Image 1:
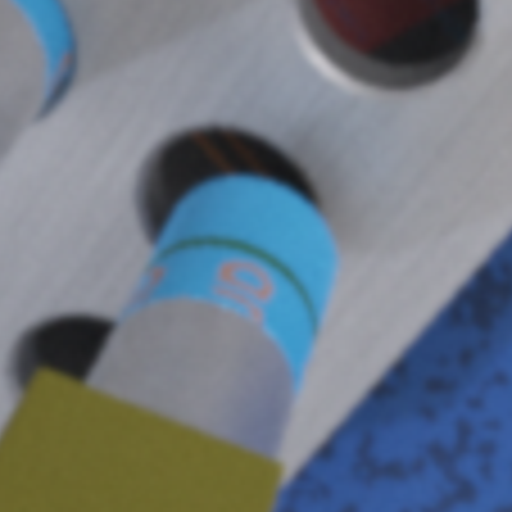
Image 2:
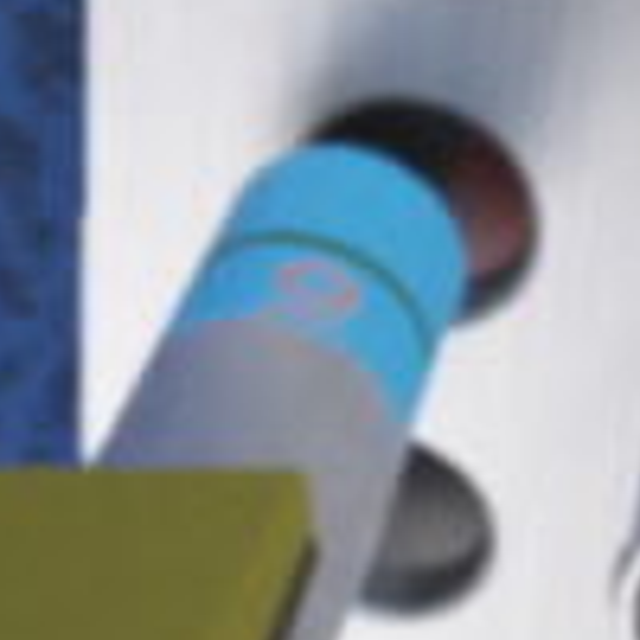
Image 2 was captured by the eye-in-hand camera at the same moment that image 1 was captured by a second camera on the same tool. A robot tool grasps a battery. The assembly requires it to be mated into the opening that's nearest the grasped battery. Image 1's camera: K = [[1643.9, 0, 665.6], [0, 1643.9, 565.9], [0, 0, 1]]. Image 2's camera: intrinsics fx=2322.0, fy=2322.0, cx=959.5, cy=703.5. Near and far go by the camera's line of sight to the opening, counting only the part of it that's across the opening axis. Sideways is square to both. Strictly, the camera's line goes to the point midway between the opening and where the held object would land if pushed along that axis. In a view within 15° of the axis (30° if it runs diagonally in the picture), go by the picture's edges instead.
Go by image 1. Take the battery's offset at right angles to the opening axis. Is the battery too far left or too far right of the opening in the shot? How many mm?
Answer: Right, 4 mm
